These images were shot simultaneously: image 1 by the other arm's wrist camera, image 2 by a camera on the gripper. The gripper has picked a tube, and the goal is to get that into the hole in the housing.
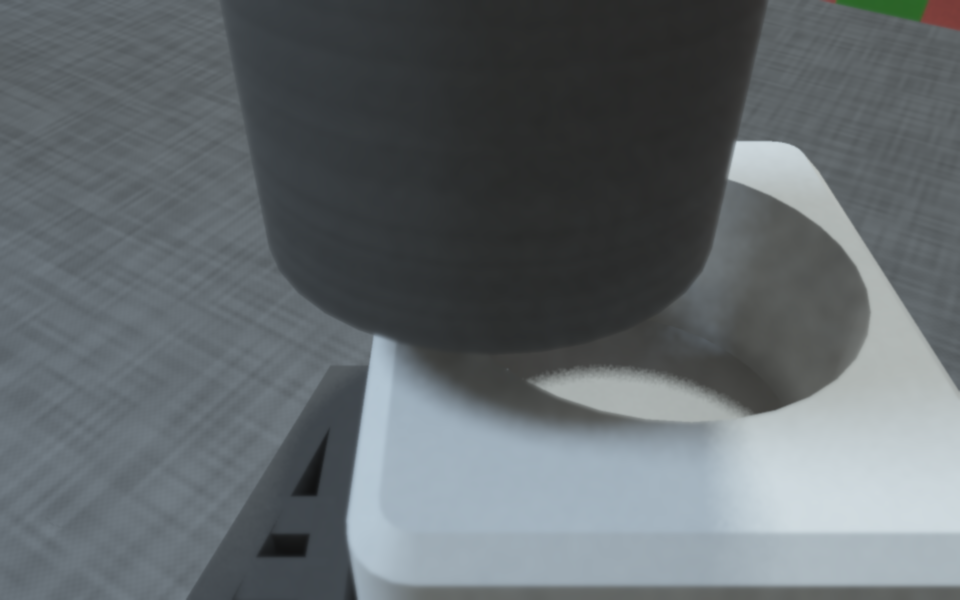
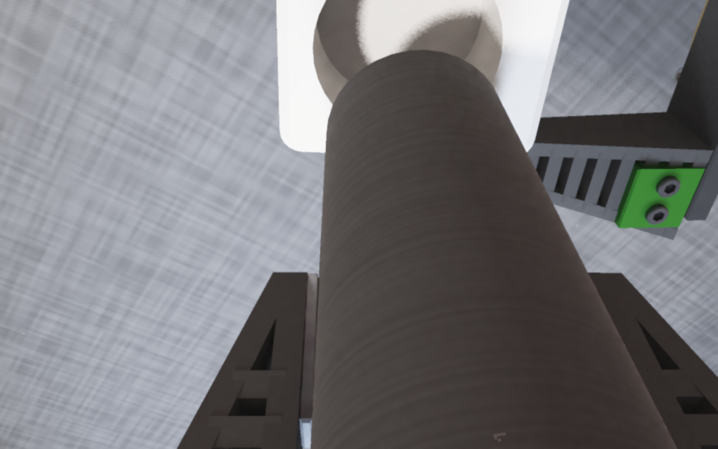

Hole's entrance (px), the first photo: (648, 266)
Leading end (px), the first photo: (489, 204)
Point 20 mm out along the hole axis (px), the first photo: (687, 37)
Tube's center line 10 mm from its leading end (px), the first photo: (491, 83)
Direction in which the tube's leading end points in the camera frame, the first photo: [0.00, 0.77, 0.64]
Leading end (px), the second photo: (415, 137)
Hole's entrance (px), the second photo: (407, 51)
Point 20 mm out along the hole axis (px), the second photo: (418, 95)
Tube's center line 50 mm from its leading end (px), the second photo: (454, 325)
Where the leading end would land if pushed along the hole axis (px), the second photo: (411, 119)
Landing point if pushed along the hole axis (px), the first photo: (488, 282)
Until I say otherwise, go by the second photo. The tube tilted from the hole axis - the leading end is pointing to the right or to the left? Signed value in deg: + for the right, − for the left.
0
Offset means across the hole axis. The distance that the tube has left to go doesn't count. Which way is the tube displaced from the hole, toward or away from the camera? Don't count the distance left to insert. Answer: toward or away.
away
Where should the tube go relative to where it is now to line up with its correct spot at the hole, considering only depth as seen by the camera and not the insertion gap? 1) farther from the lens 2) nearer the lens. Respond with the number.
2
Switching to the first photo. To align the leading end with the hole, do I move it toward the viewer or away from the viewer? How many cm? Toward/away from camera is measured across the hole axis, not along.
Away, 0.41 cm
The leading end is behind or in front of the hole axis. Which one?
In front
